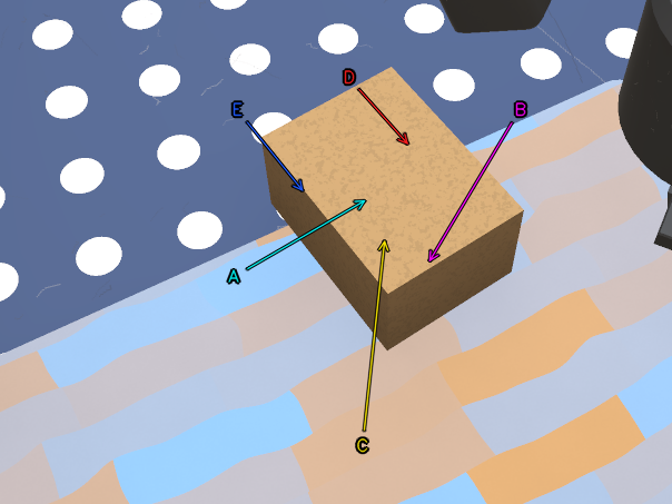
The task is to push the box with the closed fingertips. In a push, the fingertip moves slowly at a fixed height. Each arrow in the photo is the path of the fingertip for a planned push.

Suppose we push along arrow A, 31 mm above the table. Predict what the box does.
It slides along with almost no turn.
